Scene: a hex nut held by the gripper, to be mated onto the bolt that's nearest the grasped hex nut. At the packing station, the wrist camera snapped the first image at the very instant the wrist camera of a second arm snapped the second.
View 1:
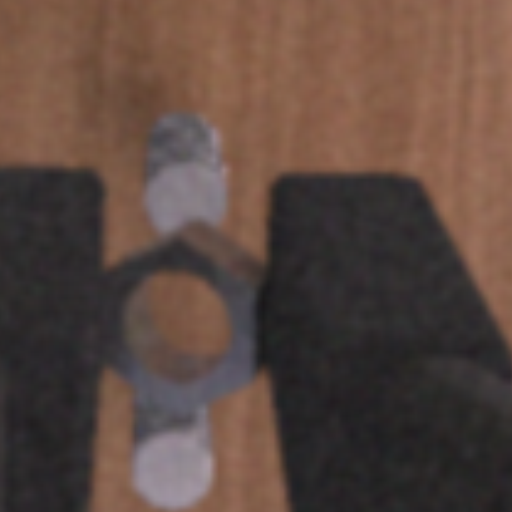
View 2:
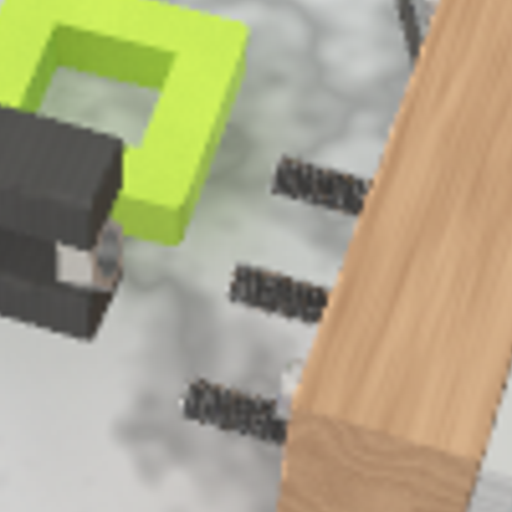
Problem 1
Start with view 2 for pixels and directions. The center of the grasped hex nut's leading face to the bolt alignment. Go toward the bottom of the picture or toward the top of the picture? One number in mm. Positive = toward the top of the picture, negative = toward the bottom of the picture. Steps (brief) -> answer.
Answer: Leading end at (108, 253), bolt at (232, 281)
Gap along the axis ≈ 16.9 mm
Pushed straight on, it lands at (228, 288)
Its miss has a component of 8.4 px toward the bottom of the picture
Scale that way ≈ 7.55 px/mm
Offset = 8.4 / 7.55 = 1.1 mm
So: 1.1
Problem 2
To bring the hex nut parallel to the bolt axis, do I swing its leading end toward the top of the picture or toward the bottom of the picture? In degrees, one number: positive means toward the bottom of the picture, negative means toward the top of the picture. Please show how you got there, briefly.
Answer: Leading end at (108, 253)
10 mm back along its center line: (42, 247)
If it were straight, that would be at (38, 233)
The difference has a component of 12.7 px toward the bottom of the picture
At about 7.45 px/mm, that's 12.7 / 7.45 = 1.7 mm
Its rear end leans asin(1.7 / 10) = 10° that way, so its leading end points toward the top of the picture
So: 10
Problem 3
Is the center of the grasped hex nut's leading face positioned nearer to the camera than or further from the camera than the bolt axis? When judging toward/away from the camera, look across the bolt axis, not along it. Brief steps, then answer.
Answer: View 2: leading end at (108, 253), bolt at (232, 281)
View 1: leading end at (199, 302), bolt at (186, 202)
Let g be the gap along the axis, d the offset away from view 2's camera, and s the offset downward in view 2
s ≈ 1.1 mm
In view 2 it looks 16.9 mm out along the axis: 0.99 g - 0.15 d = 16.9
In view 1 it looks 0.5 mm across the axis (right is positive): -0.75 d - 0.66 s = 0.5
Solving: g = 16.8 mm, d = -1.6 mm
So: nearer
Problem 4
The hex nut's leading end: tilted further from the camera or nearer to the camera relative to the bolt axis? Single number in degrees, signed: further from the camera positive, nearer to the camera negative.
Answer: -13
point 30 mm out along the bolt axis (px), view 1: (193, 343)
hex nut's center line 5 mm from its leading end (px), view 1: (177, 327)
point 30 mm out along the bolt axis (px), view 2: (21, 219)
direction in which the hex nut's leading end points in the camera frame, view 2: [0.92, 0.13, -0.36]
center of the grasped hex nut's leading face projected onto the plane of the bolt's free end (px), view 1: (194, 228)
